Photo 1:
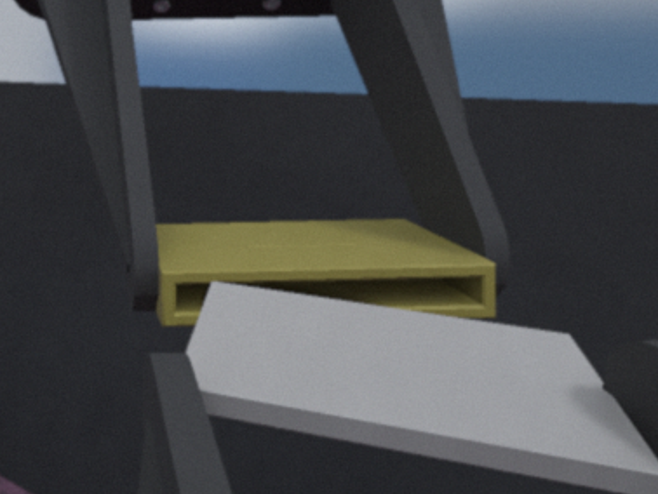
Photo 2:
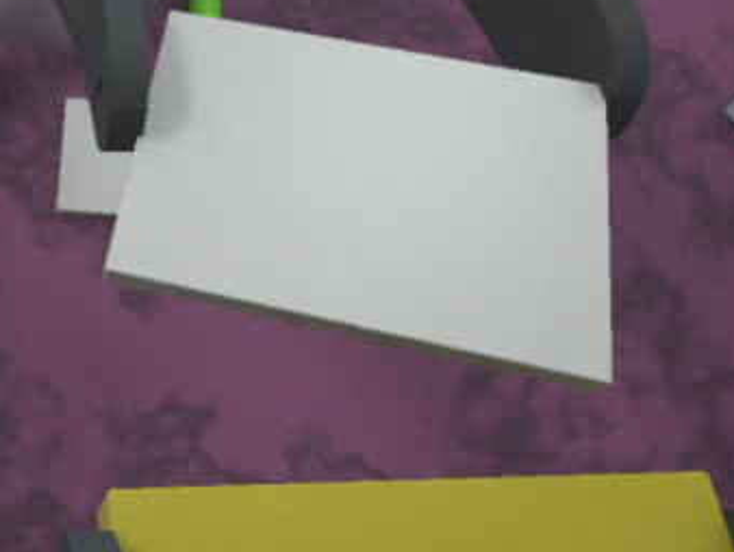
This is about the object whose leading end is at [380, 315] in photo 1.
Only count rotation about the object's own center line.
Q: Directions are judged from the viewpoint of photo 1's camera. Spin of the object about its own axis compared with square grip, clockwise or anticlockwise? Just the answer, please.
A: clockwise
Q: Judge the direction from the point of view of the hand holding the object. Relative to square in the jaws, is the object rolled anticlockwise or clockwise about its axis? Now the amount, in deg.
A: clockwise, 4°
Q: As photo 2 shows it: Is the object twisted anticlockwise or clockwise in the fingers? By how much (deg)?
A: anticlockwise, 4°
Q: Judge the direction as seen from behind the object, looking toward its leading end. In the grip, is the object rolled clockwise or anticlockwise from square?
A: clockwise
